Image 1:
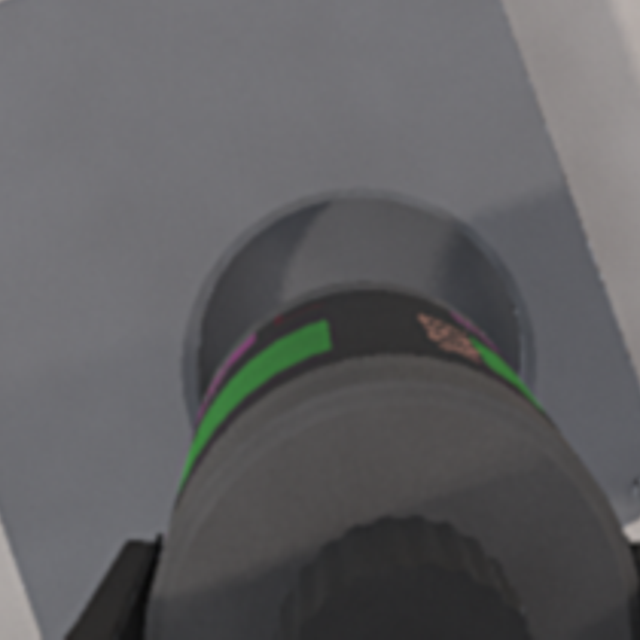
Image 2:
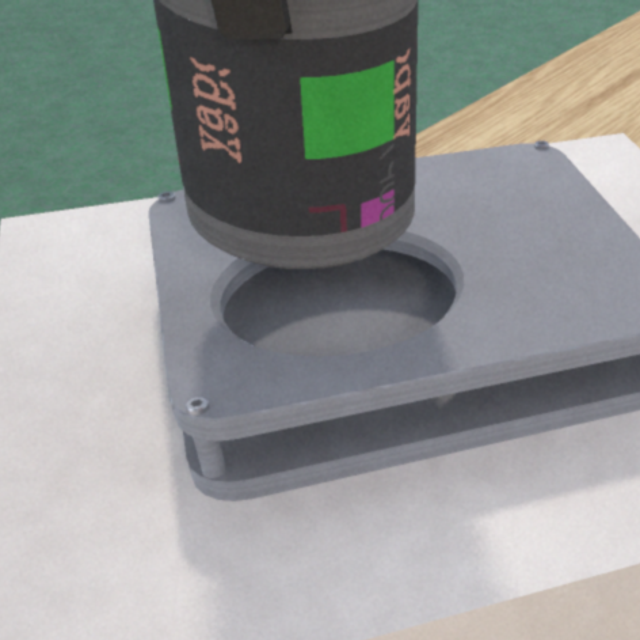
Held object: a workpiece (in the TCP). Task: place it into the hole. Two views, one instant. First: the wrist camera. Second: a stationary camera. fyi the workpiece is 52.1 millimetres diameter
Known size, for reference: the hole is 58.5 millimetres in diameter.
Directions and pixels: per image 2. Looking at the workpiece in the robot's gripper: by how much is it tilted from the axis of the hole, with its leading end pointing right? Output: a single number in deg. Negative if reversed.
-4.3
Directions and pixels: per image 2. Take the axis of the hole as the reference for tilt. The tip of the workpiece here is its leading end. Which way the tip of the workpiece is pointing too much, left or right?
It points too much to the left.
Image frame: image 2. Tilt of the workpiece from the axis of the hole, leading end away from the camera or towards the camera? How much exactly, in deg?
away, 5.7 degrees
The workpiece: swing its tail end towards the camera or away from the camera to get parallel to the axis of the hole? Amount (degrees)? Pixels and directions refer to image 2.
away, 5.7 degrees
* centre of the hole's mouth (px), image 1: (359, 366)
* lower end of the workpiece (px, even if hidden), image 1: (361, 448)
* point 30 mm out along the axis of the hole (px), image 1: (355, 434)
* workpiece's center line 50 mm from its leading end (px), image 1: (387, 582)
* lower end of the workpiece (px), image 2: (304, 210)
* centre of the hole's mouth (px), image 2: (339, 284)
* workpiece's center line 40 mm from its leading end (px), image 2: (293, 46)
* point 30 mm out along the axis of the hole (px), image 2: (323, 173)
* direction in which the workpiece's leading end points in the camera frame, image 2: [-0.12, 0.74, 0.67]
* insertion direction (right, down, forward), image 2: [-0.02, 0.79, 0.61]
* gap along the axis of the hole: 20.8 mm
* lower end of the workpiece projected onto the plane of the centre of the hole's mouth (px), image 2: (316, 285)
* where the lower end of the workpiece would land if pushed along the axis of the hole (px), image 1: (363, 399)
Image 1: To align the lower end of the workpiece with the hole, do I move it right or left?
left
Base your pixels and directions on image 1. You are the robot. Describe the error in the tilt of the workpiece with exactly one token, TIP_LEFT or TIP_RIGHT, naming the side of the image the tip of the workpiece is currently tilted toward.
TIP_LEFT
